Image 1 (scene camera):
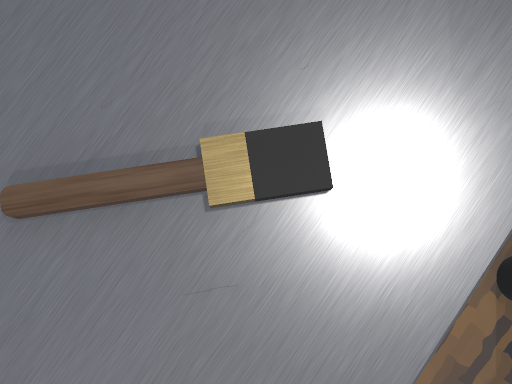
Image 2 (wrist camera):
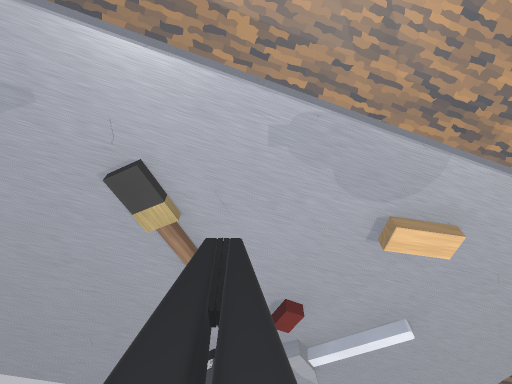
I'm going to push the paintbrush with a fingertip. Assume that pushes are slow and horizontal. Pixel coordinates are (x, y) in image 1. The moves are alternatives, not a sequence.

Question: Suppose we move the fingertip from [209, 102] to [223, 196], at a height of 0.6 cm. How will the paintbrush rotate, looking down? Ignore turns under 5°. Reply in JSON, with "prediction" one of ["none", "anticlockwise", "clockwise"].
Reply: {"prediction": "clockwise"}

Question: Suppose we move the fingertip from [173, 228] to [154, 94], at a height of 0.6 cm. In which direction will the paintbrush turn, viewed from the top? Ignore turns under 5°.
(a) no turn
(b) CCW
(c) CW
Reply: c

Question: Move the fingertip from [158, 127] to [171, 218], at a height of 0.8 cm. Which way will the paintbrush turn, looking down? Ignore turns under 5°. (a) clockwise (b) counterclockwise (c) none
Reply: b

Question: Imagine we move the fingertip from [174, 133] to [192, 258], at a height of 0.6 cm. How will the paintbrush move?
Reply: It slides, and turns counterclockwise by about 40° (seen from above).

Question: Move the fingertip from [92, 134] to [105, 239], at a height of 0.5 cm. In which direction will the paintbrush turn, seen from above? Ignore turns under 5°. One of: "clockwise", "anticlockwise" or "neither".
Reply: anticlockwise

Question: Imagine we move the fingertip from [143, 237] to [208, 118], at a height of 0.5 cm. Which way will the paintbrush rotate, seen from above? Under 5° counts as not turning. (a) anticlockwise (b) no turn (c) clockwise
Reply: c

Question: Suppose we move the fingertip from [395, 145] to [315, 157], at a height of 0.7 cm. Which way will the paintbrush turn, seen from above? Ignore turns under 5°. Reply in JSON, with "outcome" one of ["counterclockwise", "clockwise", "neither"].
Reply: {"outcome": "neither"}

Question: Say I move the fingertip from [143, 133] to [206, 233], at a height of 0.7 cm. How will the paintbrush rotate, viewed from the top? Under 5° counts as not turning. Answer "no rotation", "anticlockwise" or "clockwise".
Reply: anticlockwise

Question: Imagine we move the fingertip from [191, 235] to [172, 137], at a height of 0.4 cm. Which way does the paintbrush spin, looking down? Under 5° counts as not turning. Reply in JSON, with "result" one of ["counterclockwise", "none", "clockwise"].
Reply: {"result": "clockwise"}

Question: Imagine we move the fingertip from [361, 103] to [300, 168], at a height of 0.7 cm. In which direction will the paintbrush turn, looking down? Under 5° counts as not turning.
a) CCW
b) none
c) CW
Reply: c
